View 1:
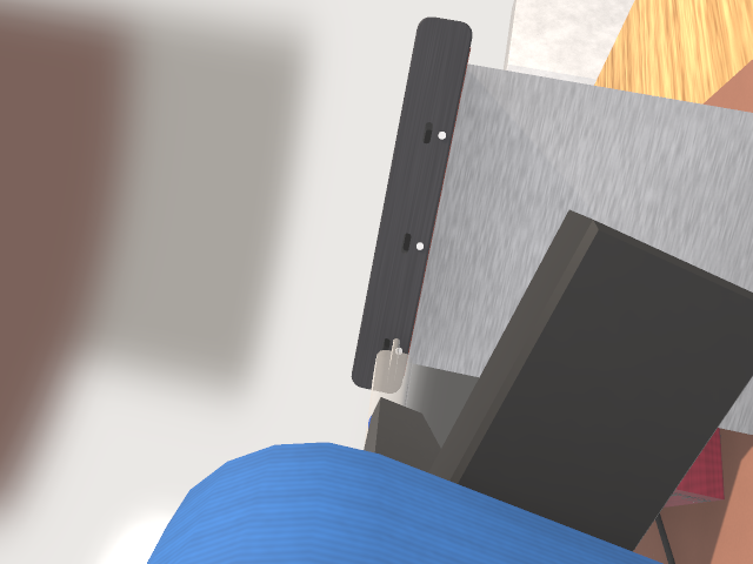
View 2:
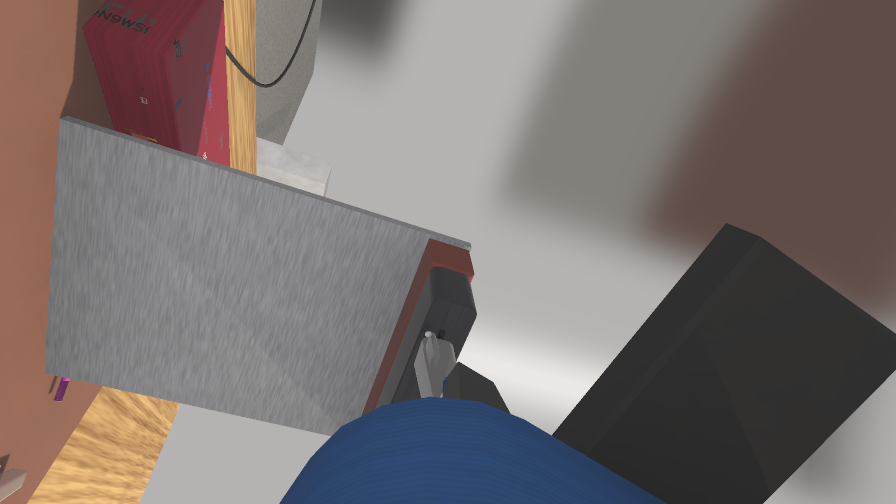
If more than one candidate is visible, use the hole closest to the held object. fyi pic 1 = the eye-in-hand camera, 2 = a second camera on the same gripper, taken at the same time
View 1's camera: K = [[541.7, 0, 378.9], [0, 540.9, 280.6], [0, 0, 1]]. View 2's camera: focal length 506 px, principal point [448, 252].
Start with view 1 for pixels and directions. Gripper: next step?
Swing the held object's tail end 14.5 deg up in the image, pivoting on its tip. Shift the held object 2.9 mm left and 0.8 mm down in the image. Then push it straight in.
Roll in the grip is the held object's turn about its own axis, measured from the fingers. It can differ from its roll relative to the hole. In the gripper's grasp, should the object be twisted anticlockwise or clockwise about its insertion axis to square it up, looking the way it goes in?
Clockwise
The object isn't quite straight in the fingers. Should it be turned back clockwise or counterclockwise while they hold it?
It should be turned back clockwise, 14.5 degrees.
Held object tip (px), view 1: [395, 346]
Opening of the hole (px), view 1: [385, 348]
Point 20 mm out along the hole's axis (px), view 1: [378, 368]
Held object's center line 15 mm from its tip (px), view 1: [391, 375]
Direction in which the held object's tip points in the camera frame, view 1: [0.09, -0.36, 0.93]
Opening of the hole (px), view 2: [440, 336]
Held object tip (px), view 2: [430, 340]
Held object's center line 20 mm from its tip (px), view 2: [436, 368]
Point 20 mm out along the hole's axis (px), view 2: [444, 380]
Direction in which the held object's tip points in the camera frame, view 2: [-0.11, -0.18, 0.98]
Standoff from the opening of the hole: 1.3 mm
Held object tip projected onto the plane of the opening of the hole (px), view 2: [430, 338]
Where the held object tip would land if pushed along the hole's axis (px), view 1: [396, 345]
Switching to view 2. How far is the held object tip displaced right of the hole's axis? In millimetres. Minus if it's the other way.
-3.0
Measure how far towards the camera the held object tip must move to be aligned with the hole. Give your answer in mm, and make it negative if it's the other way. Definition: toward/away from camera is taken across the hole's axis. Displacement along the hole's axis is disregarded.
0.2
